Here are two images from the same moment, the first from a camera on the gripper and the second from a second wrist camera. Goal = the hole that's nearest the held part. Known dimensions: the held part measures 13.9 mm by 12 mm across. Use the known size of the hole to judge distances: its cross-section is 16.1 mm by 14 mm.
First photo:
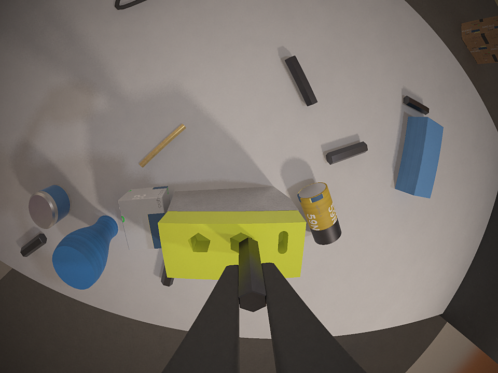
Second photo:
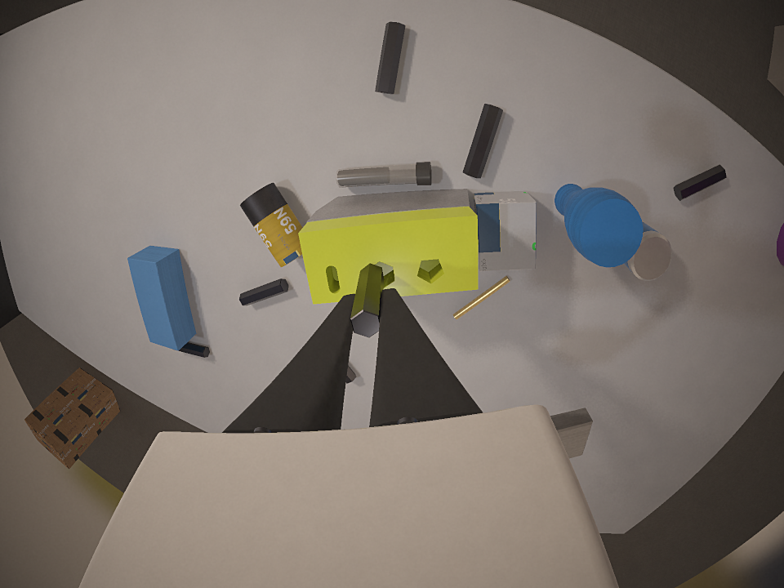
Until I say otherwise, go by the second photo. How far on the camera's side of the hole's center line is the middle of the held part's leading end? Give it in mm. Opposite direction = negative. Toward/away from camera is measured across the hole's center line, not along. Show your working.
The second photo: tip at (372, 274), hole at (381, 275)
The first photo: tip at (248, 246), hole at (241, 243)
Let g be the gap along the axis, d the offset away from the second photo's camera, and s the offset to the right in the second photo
s ≈ -5.0 mm
In the second photo it looks -0.1 mm out along the axis: 0.4 g + 0.92 d + 0.03 s = -0.1
In the first photo it looks 1.7 mm out along the axis: 0.47 g - 0.86 d - 0.18 s = 1.7
Solving: g = 1.0 mm, d = -0.4 mm
Answer: 0.4
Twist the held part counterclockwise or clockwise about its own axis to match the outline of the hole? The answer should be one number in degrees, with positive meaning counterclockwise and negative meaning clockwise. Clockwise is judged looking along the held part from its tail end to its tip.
-3
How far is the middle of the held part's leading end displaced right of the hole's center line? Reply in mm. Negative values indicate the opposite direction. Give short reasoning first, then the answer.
Tip at (372, 274), hole at (381, 275)
Gap along the axis ≈ 1.1 mm
Pushed straight in, it lands at (372, 273)
Its miss has a component of 9.0 px left
Scale that way ≈ 1.82 px/mm
Offset = 9.0 / 1.82 = 4.9 mm
Answer: -4.9
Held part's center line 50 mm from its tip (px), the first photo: (252, 298)
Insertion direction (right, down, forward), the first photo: [-0.04, -0.23, 0.97]
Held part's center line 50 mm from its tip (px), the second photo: (366, 321)
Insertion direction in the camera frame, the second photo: [0.00, -0.44, 0.90]
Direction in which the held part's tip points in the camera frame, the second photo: [0.00, -0.44, 0.90]
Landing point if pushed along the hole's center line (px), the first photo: (248, 245)
